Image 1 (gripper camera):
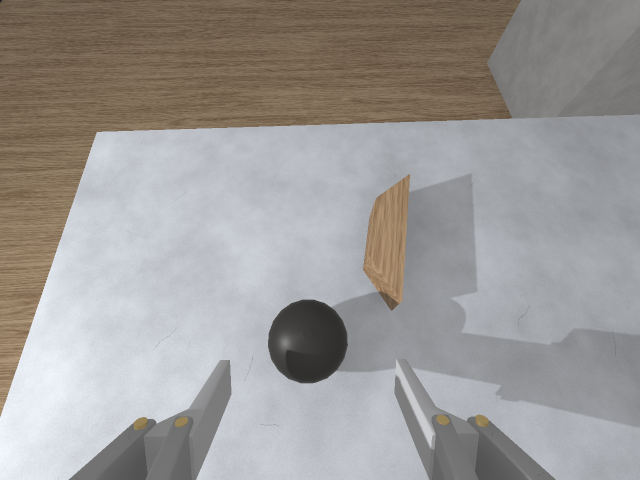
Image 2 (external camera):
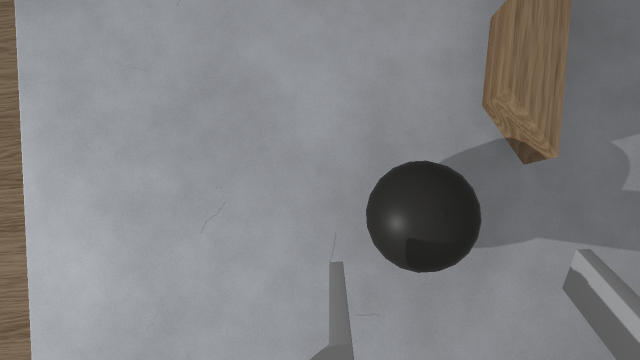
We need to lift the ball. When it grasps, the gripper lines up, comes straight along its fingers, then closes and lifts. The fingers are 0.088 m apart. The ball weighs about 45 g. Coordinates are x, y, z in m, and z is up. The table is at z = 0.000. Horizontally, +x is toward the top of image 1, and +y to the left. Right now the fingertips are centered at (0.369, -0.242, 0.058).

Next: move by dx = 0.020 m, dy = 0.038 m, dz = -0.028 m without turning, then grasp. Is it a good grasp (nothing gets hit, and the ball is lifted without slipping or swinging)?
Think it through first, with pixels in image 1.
Open fingertips: (186, 343) and (323, 343)
Their height above the table: 0.030 m
Way in: a finger hits the ball at (324, 357).
Answer: No
